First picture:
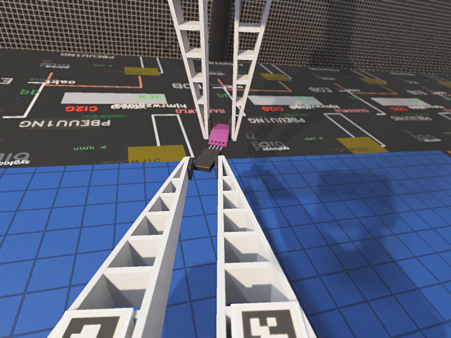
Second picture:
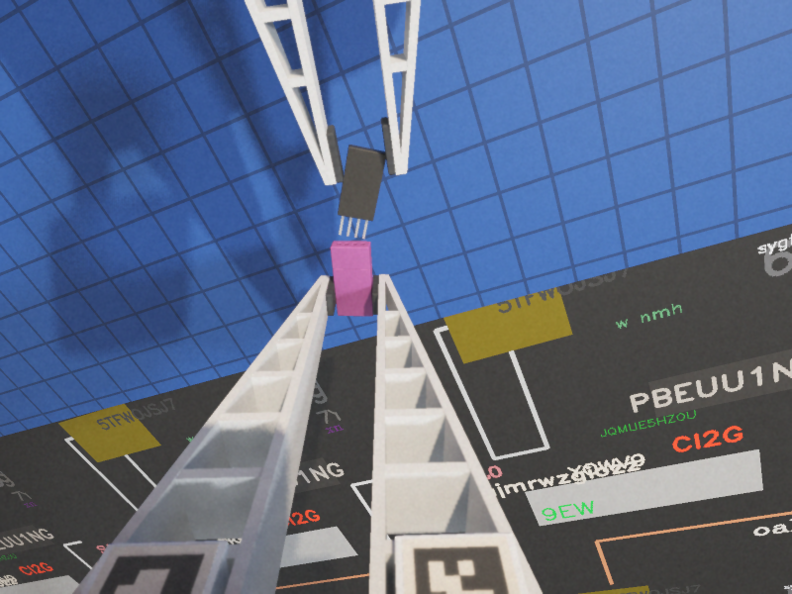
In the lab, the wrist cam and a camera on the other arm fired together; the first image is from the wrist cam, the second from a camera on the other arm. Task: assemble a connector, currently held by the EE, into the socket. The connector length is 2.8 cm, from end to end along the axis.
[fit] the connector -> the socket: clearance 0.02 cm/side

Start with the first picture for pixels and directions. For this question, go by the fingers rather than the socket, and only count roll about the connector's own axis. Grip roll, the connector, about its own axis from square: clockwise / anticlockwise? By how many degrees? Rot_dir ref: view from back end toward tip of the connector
Anticlockwise, 1°
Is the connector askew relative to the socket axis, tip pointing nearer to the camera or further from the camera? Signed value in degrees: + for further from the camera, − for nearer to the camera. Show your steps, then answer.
Tip at [216, 146]
20 mm back along its center line: [205, 161]
If it were straight, that would be at [213, 161]
The difference has a component of 2.8 px further from the camera
At about 1.39 px/mm, that's 2.8 / 1.39 = 2.0 mm
Its back end leans asin(2.0 / 20) = 6° that way, so its tip points nearer to the camera
Final answer: -6
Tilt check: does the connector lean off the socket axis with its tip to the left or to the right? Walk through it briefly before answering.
Tip at [216, 146]
20 mm back along its center line: [205, 161]
If it were straight, that would be at [213, 161]
The difference has a component of 7.2 px to the left
At about 1.64 px/mm, that's 7.2 / 1.64 = 4.4 mm
Its back end leans asin(4.4 / 20) = 13° that way, so its tip points to the right
Final answer: Right
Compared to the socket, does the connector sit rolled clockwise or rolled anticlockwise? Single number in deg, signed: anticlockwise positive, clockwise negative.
9
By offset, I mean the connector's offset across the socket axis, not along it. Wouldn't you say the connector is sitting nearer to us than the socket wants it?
No
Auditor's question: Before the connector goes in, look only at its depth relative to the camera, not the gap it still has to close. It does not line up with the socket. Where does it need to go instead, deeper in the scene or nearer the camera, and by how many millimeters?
Nearer the camera, 1.8 mm
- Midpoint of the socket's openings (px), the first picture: [217, 142]
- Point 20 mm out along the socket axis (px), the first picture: [214, 157]
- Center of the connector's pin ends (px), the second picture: [351, 236]
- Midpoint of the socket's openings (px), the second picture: [350, 243]
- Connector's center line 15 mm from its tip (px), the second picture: [360, 191]
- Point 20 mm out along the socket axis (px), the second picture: [345, 183]
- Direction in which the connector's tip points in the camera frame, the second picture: [-0.21, 0.85, 0.48]
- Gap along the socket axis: 1.8 mm
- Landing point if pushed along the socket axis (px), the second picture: [352, 241]
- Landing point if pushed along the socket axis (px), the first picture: [217, 144]
